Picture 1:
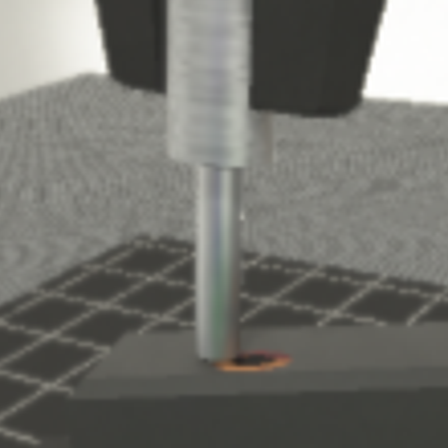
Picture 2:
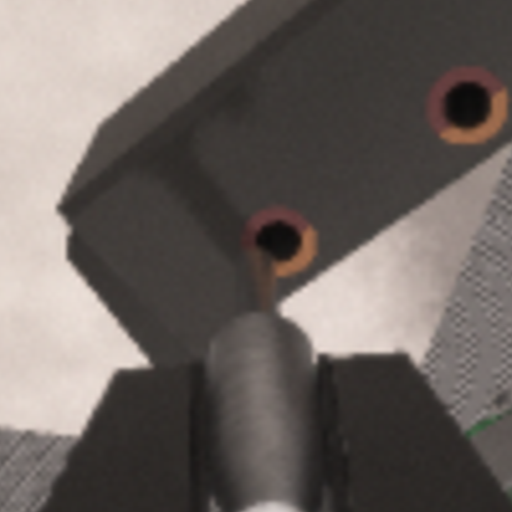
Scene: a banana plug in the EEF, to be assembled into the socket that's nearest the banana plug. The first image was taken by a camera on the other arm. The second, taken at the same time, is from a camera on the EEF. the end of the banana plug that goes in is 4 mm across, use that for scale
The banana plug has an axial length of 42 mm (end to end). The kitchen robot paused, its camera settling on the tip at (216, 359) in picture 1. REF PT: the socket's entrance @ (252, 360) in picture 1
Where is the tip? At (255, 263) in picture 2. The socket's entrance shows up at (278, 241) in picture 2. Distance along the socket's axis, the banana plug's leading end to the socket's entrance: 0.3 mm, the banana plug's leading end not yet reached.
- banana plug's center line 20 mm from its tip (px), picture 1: (222, 133)
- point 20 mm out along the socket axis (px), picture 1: (236, 133)
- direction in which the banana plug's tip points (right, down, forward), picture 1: [-0.08, 0.92, 0.39]
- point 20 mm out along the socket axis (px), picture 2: (256, 349)
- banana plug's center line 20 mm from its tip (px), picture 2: (262, 371)
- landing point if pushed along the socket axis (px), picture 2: (256, 262)
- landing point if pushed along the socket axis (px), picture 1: (217, 363)
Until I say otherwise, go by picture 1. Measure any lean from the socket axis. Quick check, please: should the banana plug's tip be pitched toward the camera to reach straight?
Yes
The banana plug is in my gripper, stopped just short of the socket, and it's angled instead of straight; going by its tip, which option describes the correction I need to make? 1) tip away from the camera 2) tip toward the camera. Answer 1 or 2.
2
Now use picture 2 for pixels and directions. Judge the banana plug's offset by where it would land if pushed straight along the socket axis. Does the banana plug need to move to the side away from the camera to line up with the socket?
No
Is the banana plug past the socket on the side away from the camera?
Yes
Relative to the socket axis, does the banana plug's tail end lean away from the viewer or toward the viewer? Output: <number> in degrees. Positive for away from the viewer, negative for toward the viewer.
-2.0
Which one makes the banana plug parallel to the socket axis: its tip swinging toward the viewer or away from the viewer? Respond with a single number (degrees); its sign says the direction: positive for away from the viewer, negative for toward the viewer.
-2.0
